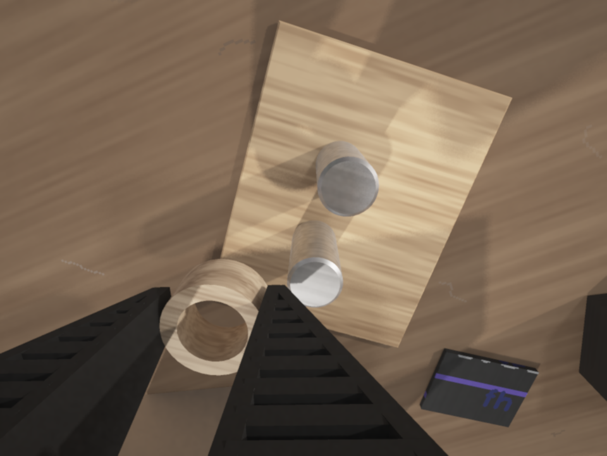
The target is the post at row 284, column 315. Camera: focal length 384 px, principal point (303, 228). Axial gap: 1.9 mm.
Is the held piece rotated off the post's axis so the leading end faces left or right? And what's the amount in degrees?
0°

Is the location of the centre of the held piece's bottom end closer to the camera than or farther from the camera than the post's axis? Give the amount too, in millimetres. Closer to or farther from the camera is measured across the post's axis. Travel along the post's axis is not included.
Farther, 7.0 mm

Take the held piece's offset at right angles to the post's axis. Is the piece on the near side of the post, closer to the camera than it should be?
No

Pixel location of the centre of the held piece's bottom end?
(225, 300)

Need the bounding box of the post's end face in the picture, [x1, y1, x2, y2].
[290, 262, 339, 306]

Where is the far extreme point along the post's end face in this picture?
(309, 305)

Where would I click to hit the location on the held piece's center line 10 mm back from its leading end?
(214, 326)

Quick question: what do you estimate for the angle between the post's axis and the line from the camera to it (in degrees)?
28°

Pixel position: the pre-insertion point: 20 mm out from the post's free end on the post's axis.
(316, 339)

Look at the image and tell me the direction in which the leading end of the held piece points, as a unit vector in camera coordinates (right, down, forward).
[0.02, -0.34, 0.94]

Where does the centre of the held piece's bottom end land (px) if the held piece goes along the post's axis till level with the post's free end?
(227, 296)

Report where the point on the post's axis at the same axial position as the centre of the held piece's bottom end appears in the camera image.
(315, 288)

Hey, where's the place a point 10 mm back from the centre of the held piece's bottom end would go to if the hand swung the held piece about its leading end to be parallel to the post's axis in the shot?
(214, 326)
